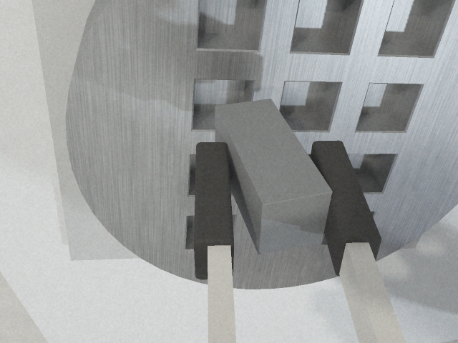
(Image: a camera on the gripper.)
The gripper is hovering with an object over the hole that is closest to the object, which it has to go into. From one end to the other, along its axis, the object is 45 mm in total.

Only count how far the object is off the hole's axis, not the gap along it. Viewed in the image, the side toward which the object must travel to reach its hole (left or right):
Left

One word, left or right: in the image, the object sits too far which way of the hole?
right

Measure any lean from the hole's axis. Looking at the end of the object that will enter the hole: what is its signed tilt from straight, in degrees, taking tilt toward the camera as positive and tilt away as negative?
3.1°

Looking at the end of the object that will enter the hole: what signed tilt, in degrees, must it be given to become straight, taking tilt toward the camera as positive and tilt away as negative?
-3.1°

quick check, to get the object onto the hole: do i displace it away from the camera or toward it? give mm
away from the camera, 1.8 mm

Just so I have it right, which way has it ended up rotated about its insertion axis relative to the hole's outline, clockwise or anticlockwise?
Anticlockwise

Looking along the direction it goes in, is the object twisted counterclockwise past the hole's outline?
Yes.

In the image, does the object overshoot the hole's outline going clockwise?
No.

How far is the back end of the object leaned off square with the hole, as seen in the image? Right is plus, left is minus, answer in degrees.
7.4°
